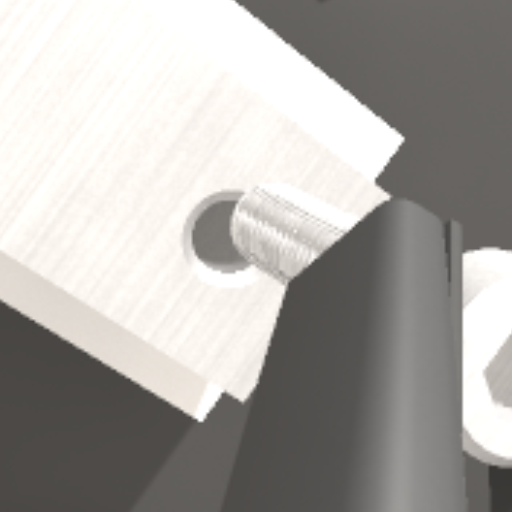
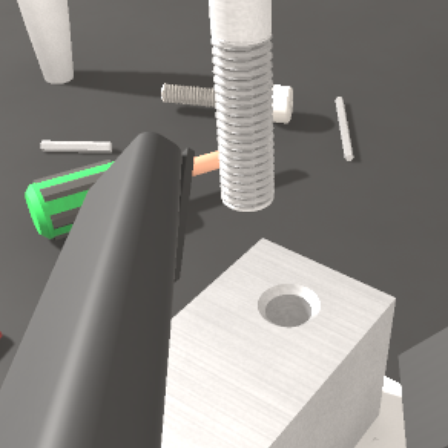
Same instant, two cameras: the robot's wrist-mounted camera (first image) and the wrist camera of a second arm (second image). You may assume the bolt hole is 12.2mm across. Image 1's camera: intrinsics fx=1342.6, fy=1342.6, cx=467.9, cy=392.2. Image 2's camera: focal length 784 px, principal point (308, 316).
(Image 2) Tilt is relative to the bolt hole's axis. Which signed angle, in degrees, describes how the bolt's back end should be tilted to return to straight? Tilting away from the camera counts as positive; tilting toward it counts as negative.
-4°
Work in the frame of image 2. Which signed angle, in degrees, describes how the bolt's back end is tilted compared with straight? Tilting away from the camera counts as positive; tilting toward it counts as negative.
+4°
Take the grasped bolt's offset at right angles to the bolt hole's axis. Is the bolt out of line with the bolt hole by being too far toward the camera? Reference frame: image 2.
Yes
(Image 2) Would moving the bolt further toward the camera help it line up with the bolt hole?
No
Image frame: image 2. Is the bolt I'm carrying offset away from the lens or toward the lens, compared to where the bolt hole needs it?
It's offset toward the lens.
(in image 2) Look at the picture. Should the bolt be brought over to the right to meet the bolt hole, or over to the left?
right
